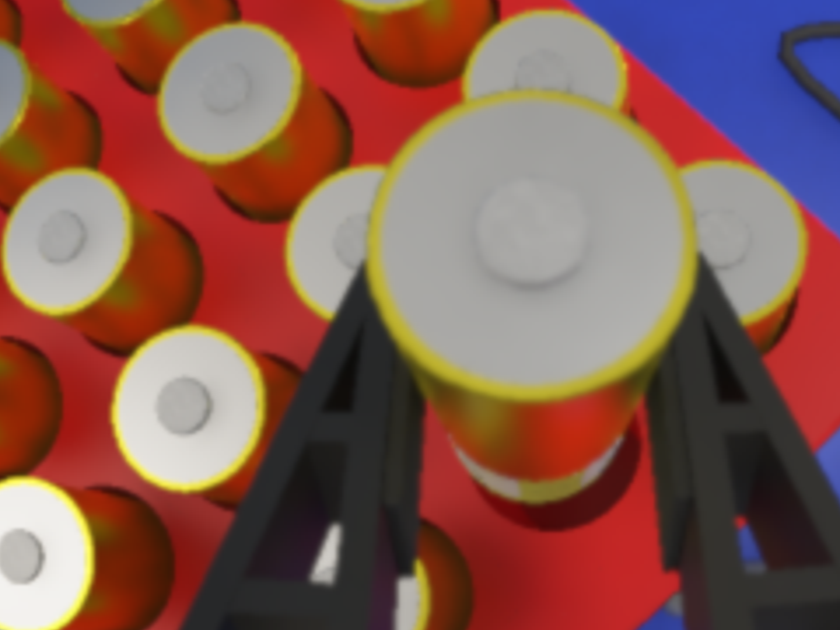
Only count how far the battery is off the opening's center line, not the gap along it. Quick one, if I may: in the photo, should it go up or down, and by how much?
Down, 1.8 mm
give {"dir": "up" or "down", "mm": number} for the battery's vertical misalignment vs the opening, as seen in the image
{"dir": "up", "mm": 1.8}
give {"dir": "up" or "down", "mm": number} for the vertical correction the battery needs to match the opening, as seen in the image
{"dir": "down", "mm": 1.8}
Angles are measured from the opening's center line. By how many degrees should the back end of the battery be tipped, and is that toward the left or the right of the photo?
6.6°, toward the left.
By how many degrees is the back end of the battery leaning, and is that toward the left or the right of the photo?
6.6°, toward the right.
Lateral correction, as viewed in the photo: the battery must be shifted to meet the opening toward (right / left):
Right
